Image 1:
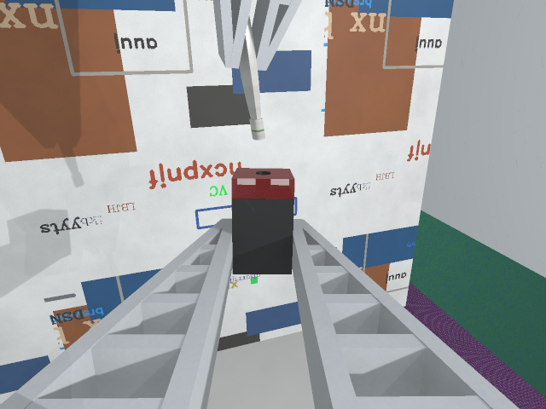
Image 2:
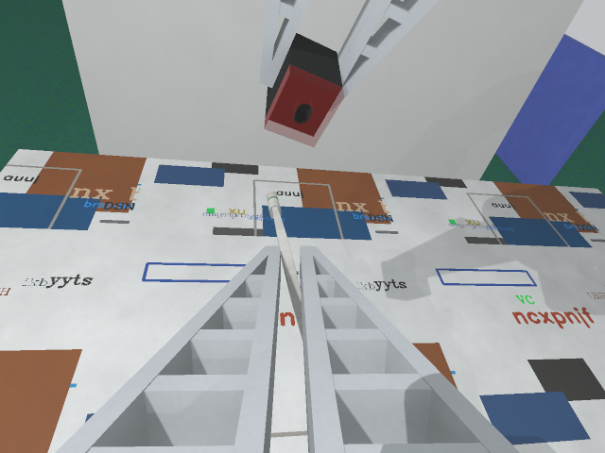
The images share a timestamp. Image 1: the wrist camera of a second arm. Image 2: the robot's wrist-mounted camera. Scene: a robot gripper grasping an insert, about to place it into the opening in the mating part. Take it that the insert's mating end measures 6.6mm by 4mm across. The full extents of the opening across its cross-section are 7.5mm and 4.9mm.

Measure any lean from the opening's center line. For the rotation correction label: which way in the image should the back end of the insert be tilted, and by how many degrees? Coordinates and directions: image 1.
Right, 8.9°
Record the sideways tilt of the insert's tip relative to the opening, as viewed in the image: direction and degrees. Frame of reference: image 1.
Right, 8.9°
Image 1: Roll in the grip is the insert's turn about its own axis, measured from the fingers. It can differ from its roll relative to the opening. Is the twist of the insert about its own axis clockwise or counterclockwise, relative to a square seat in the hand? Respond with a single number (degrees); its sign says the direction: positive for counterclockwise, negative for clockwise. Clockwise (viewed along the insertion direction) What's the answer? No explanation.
5.2
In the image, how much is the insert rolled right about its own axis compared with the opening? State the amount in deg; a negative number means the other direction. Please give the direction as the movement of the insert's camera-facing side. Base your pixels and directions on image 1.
28.3
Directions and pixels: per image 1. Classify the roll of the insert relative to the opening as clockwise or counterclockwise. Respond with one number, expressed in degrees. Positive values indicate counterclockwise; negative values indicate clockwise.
28.3
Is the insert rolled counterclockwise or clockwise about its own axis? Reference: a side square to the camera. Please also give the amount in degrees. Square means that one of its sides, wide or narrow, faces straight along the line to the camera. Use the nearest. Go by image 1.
Hard to tell from this view: somewhere between 4.0 deg counterclockwise and 33.0 deg counterclockwise. A closer look or another angle would help.
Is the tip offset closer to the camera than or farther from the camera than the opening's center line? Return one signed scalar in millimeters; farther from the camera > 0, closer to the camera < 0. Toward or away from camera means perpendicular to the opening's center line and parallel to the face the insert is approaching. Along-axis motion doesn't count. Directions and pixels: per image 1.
31
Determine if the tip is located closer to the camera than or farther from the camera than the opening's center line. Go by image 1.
Farther
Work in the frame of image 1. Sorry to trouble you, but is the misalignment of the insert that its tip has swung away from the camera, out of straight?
Yes
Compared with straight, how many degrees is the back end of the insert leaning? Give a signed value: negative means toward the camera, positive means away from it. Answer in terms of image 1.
-8.0°
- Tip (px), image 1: [258, 138]
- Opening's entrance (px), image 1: [263, 173]
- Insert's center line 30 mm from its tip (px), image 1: [246, 58]
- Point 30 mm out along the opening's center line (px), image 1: [264, 73]
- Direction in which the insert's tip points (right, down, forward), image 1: [0.13, 0.91, 0.38]
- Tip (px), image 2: [271, 197]
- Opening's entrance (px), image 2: [302, 113]
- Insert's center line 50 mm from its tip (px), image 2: [301, 316]
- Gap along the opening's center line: 9 mm
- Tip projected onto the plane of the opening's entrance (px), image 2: [272, 180]
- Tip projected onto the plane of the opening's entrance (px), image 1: [258, 160]
